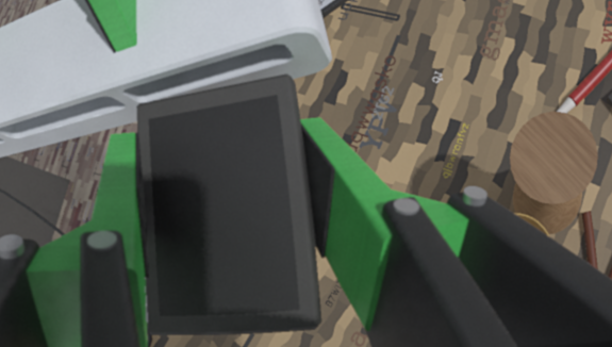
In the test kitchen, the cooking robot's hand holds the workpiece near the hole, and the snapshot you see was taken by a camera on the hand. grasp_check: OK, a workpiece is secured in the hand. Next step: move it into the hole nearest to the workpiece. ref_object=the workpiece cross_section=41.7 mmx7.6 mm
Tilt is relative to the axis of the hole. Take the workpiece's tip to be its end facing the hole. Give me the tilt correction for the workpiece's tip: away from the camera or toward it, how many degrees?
Away from the camera, 4°
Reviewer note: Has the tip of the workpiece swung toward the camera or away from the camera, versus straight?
The tip has swung 4° toward the camera.
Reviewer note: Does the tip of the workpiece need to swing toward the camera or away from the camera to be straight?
The tip needs to swing 4° away from the camera.
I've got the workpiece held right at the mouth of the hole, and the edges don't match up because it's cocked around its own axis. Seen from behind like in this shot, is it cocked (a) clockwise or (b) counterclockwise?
a
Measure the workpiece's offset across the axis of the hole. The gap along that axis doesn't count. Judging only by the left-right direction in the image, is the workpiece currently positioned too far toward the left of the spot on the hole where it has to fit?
No
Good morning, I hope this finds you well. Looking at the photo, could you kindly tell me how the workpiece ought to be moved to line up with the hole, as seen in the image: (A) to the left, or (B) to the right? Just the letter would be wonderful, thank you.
A
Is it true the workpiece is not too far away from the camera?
No
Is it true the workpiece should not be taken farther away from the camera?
Yes
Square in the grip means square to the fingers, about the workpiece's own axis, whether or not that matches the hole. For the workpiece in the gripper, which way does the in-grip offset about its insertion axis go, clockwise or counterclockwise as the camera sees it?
counterclockwise
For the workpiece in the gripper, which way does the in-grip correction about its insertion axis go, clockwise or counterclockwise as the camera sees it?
clockwise
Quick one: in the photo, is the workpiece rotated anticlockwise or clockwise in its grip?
It's rotated anticlockwise in its grip.
